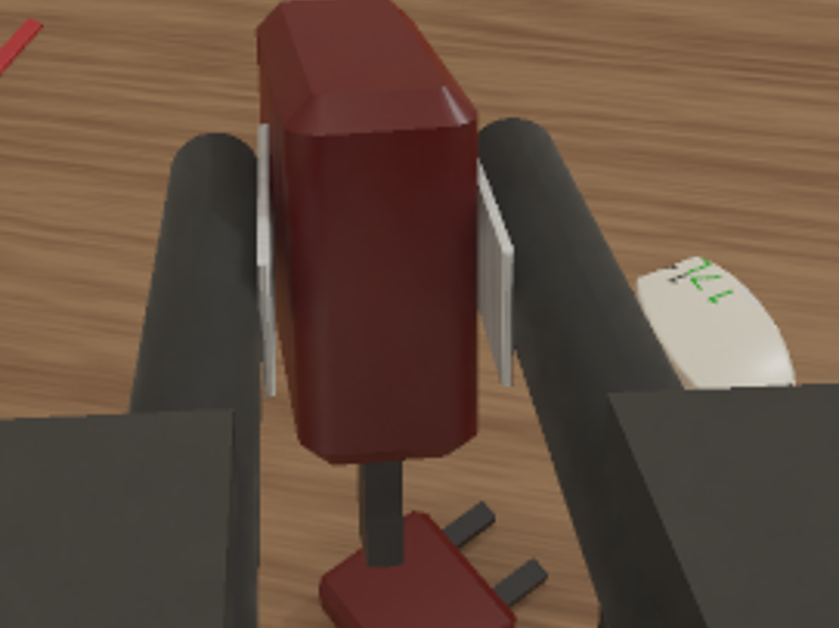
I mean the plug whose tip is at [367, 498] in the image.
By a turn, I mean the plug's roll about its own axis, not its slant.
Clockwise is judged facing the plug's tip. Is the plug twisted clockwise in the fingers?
yes
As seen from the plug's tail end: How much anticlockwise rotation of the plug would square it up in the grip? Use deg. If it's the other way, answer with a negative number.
-4.4
